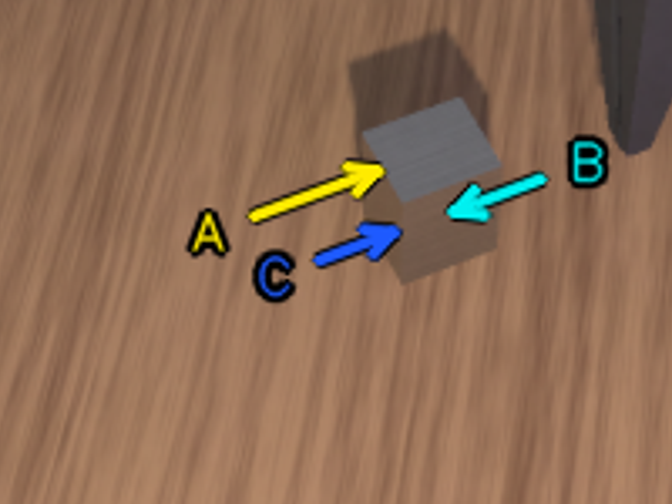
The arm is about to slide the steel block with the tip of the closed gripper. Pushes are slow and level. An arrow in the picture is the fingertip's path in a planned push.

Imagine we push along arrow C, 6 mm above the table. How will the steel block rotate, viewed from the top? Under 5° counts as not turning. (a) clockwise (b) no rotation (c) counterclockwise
b
